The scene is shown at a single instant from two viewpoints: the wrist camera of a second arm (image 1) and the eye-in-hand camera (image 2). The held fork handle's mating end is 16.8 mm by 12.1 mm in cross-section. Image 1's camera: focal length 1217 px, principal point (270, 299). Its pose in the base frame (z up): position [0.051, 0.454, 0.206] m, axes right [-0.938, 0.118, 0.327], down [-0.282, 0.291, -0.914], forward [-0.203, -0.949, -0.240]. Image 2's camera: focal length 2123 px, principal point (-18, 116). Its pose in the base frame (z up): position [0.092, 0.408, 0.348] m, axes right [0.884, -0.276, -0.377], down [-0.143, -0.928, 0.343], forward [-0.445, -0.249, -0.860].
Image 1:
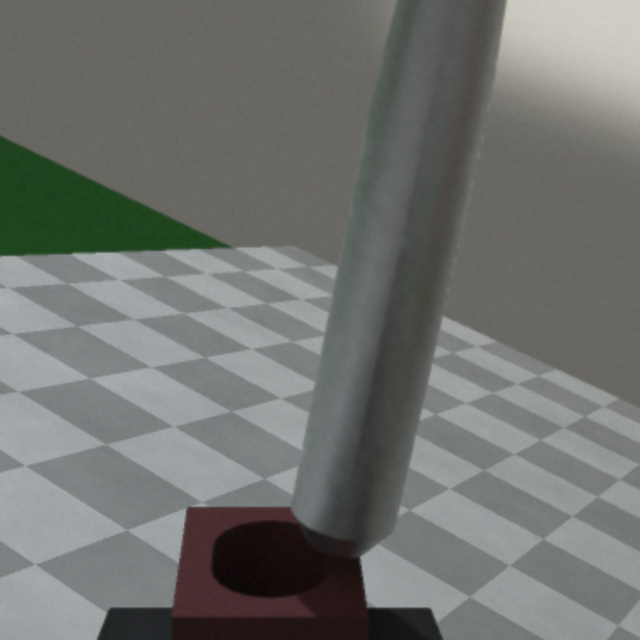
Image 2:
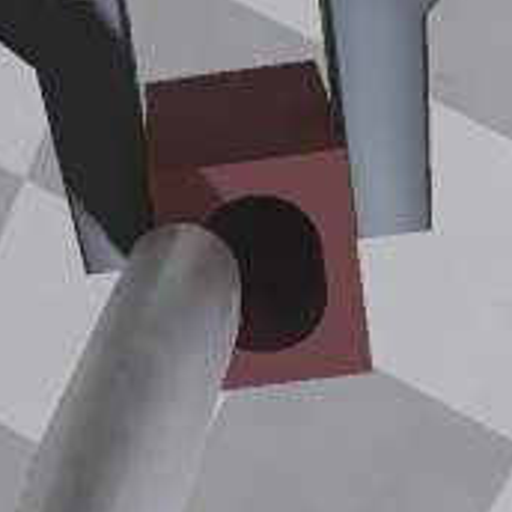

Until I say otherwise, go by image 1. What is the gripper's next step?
Swing the held fork handle's rear end 10° left, pivoting on its leading end. Roll it 8° counterclockwise, as seen from its rear end. Shift the held fork handle 8.0 mm left and 1.1 mm farther from the camera. Then slide it straight in.
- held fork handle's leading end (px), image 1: (338, 536)
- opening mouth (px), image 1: (270, 556)
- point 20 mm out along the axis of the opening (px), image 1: (270, 399)
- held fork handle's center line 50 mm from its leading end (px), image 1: (428, 113)
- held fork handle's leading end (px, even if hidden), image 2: (188, 283)
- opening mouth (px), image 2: (261, 274)
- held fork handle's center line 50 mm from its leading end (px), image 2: (104, 497)
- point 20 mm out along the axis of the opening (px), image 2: (273, 344)
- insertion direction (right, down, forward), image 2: [0.07, -0.28, 0.96]
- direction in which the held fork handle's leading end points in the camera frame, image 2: [0.23, -0.29, 0.93]
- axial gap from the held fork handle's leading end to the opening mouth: 3.5 mm
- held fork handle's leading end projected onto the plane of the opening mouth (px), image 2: (187, 272)
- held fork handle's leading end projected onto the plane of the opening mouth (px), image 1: (337, 562)
